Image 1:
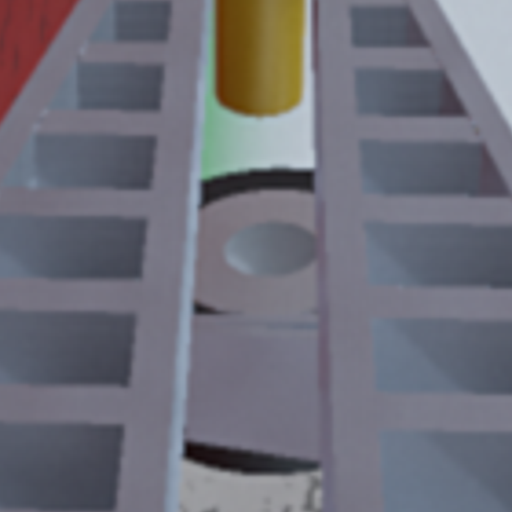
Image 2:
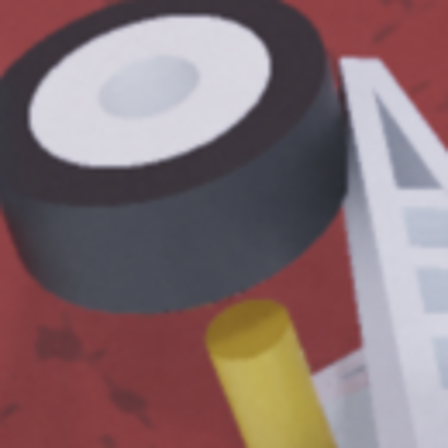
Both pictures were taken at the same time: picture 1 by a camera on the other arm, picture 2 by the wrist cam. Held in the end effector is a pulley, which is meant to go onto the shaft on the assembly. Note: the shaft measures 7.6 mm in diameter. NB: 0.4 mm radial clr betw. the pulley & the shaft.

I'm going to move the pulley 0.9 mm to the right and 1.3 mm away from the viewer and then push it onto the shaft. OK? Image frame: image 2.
Not yet. Tilt the pulley's back end 4 deg to the left and 5 deg away from the viewer, pivoting on its leading end. Then make that move, and guide it straight on.
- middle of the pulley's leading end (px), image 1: [272, 248]
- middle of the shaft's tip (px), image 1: [259, 92]
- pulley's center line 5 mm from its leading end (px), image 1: [274, 299]
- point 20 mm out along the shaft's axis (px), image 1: [254, 293]
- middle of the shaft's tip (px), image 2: [247, 329]
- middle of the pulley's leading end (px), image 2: [182, 195]
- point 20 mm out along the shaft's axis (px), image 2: [173, 142]
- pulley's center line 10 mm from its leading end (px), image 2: [151, 97]
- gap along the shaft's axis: 15.8 mm
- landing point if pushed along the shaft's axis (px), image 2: [240, 342]
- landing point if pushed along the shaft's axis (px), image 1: [276, 88]
